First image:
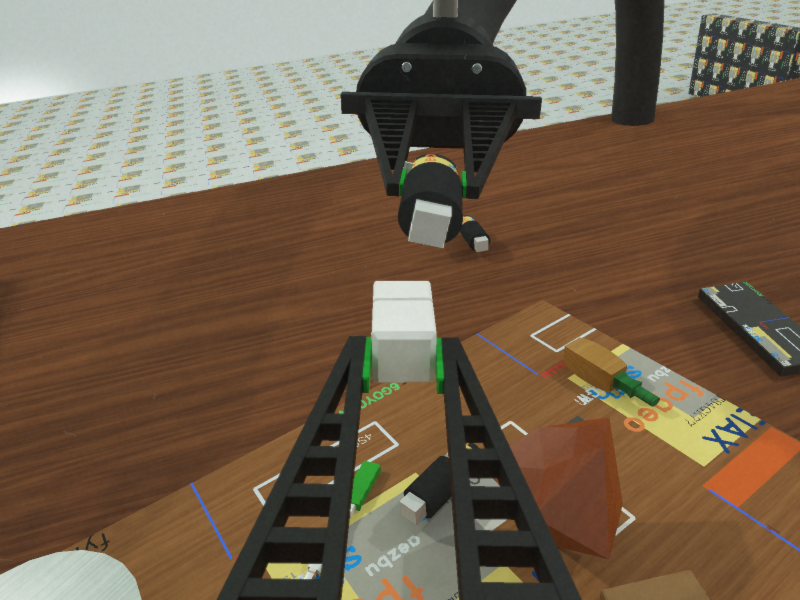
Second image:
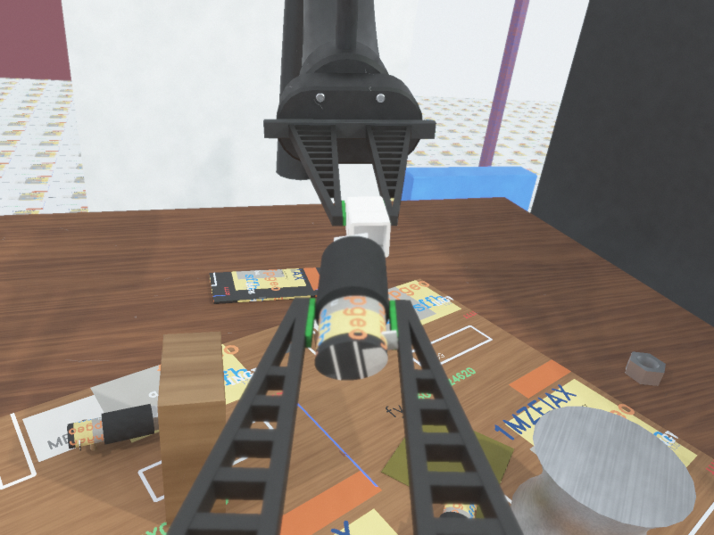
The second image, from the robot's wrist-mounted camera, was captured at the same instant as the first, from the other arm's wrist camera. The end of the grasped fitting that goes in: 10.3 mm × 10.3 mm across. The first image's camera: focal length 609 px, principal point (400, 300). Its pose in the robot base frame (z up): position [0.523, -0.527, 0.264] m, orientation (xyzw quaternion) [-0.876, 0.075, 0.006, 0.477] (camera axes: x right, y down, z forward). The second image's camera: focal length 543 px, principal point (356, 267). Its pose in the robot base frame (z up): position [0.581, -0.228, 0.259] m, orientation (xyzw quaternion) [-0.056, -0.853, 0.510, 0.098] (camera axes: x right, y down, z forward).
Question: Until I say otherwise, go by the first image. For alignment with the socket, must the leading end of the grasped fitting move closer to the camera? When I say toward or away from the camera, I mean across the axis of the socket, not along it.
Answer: No
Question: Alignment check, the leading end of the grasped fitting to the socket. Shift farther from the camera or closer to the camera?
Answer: Farther
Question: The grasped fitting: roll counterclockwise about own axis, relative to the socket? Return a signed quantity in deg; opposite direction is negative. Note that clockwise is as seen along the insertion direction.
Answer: 10
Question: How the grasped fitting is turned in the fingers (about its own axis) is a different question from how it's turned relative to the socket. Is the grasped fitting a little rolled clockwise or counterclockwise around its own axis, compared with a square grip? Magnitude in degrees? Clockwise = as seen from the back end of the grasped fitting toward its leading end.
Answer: 10° counterclockwise
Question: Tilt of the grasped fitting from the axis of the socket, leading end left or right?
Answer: Left
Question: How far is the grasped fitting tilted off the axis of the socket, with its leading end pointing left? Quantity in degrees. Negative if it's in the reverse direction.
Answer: 5
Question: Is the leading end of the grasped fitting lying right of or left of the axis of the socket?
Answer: Right
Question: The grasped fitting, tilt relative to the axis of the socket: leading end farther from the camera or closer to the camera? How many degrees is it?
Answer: 1° closer
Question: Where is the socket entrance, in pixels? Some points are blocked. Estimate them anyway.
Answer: (401, 305)
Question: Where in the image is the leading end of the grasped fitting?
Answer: (429, 229)
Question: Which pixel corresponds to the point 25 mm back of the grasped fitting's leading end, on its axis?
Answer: (432, 197)
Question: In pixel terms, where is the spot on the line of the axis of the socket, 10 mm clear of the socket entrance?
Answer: (401, 286)
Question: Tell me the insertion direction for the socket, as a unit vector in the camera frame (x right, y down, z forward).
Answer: [0.02, 0.51, -0.86]
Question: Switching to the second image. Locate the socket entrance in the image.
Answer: (370, 240)
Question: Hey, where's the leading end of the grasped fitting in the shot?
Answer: (353, 249)
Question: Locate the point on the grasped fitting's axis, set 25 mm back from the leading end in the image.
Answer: (352, 294)
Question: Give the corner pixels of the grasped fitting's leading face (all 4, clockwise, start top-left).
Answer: (335, 237), (367, 233), (371, 260), (340, 264)
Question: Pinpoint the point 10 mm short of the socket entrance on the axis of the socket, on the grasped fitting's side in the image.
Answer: (373, 253)
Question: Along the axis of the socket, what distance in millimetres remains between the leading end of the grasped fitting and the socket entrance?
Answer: 24.7 mm
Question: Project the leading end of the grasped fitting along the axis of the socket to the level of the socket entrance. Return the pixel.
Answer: (347, 215)
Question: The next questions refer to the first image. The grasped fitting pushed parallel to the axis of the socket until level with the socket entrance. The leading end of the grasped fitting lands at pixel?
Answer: (435, 270)
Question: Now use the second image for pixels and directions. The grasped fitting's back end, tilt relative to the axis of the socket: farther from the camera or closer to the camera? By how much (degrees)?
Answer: 1° closer
